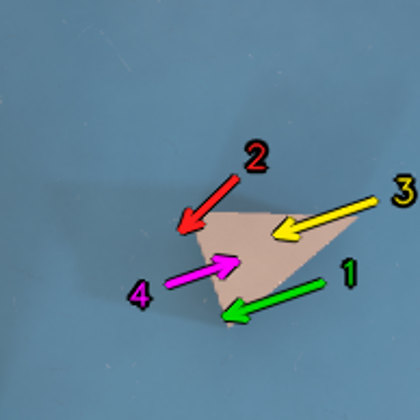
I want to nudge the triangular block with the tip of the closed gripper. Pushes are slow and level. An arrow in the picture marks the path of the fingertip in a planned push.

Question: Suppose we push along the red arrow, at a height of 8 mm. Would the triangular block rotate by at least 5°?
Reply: Yes
